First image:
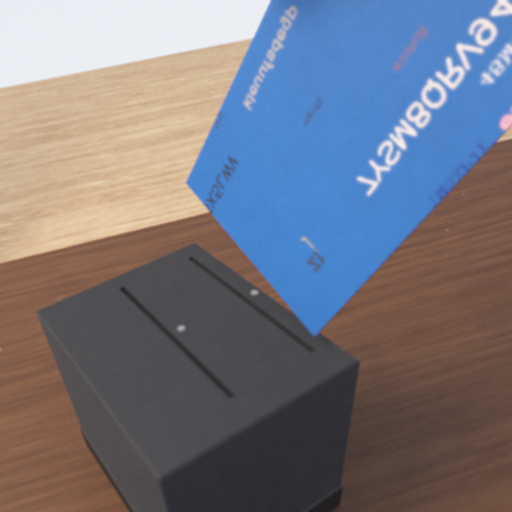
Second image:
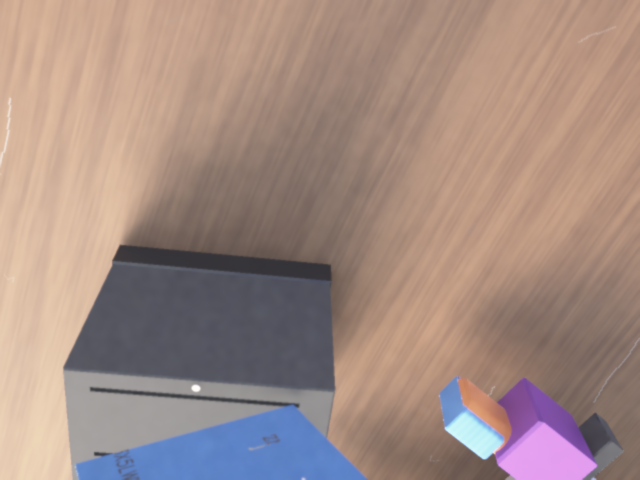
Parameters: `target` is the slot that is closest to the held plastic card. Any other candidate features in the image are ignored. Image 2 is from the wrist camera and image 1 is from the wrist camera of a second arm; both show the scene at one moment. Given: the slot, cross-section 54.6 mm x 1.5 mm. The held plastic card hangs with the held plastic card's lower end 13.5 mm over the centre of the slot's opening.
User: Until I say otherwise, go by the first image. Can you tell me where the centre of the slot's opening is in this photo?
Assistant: (244, 298)
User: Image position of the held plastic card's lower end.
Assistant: (246, 255)
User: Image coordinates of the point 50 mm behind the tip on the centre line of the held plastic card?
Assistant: (374, 59)
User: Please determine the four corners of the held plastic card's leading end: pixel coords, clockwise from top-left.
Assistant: (188, 187), (190, 186), (312, 331), (310, 332)
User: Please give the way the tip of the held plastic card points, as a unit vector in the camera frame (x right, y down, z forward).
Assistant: [-0.39, 0.56, 0.73]
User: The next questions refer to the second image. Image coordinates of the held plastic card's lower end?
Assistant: (191, 433)
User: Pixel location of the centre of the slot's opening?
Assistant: (195, 397)
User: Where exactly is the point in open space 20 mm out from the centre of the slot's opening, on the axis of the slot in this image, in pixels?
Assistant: (183, 456)
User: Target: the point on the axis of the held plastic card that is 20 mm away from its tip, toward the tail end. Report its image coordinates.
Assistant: (215, 473)
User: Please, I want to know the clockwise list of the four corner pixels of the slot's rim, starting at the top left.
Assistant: (92, 387), (296, 403), (296, 407), (93, 391)
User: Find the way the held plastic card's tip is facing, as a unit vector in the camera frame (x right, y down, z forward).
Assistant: [-0.43, -0.18, 0.89]
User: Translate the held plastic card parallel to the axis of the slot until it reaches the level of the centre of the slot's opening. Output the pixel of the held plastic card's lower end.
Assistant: (199, 395)
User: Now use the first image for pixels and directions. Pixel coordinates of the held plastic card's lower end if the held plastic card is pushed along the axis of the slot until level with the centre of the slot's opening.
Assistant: (248, 298)
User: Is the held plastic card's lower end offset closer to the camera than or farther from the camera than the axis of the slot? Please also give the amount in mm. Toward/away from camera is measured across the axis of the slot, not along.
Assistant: 0 mm
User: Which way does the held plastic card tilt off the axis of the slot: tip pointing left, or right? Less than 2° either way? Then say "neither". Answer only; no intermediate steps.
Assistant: left
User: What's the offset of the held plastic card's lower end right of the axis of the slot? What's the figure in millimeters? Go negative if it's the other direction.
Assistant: 1
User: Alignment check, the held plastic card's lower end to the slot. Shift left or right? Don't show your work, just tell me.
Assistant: left
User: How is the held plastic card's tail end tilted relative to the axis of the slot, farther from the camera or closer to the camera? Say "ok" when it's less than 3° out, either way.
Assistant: closer
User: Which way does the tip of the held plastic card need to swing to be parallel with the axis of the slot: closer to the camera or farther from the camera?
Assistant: closer
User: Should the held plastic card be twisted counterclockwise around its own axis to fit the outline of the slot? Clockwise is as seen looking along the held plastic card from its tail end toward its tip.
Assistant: no
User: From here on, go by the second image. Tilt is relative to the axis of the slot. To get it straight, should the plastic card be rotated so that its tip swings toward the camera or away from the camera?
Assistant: Toward the camera
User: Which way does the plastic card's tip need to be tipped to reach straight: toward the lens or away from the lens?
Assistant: Toward the lens, by 23°.
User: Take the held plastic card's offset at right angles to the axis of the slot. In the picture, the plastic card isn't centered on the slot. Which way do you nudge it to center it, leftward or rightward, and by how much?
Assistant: Leftward, 1 mm
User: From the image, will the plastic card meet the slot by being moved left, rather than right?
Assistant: Yes
